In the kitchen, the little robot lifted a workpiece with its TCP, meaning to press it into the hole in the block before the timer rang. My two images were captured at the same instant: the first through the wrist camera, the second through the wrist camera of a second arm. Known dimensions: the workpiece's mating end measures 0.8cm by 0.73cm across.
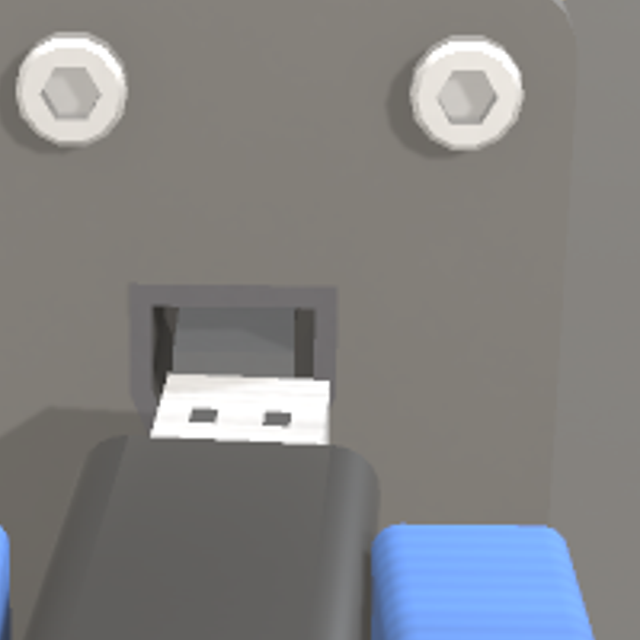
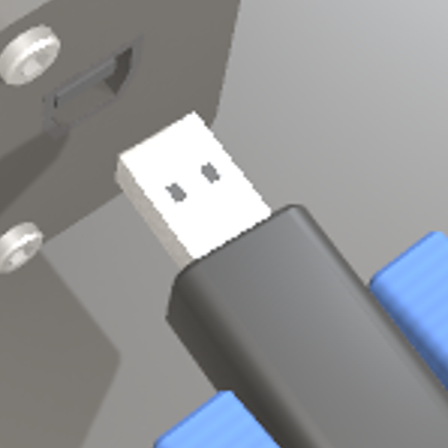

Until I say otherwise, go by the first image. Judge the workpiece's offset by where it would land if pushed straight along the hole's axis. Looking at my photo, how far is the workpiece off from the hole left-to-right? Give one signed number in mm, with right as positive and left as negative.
+1.0 mm
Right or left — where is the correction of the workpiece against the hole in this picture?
Left
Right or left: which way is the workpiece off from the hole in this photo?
It's off to the right.
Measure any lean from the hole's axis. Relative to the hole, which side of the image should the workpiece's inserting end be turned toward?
Left
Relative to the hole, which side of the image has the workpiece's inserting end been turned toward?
Right
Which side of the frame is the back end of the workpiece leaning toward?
Left
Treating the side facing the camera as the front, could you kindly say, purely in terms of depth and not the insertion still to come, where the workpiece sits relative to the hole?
Behind it
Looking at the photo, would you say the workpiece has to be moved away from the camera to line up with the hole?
No
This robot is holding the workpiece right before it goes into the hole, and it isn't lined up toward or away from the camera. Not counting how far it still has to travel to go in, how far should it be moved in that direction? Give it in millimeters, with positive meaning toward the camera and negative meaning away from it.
+0.6 mm
